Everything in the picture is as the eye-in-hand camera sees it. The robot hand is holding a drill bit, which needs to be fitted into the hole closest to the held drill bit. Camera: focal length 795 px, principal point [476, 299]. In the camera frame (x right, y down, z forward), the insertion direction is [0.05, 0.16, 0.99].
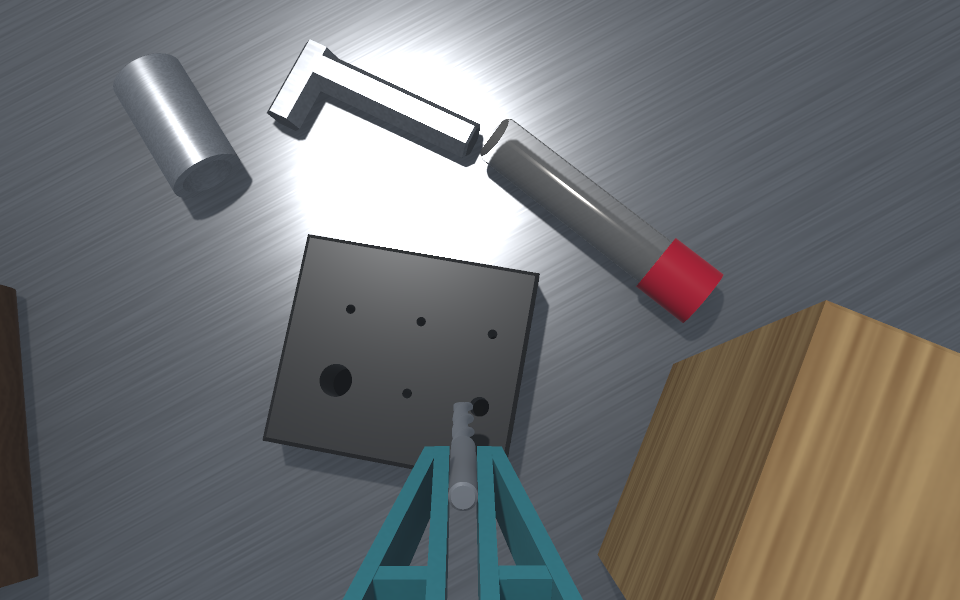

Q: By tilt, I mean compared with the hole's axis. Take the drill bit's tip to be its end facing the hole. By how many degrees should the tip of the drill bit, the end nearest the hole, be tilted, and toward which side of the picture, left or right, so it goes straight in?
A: 4° to the right
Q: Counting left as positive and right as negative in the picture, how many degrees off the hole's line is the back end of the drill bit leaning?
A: -4°
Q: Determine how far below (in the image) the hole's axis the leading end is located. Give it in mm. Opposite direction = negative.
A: 0.4
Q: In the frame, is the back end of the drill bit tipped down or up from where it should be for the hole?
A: down
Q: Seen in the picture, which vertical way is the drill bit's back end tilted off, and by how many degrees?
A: Down, 14°
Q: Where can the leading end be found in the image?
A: [463, 406]
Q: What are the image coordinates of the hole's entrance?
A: [479, 406]
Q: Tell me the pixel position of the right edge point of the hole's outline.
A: [489, 406]
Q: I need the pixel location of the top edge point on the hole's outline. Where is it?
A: [479, 396]
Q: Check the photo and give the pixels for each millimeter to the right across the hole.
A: 4.5
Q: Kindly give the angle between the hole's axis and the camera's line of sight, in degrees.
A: 3°
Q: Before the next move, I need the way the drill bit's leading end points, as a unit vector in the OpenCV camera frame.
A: [-0.02, -0.08, 1.00]
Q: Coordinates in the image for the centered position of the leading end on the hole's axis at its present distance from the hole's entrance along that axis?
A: [475, 404]
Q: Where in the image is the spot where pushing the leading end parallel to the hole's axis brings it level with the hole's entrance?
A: [467, 408]
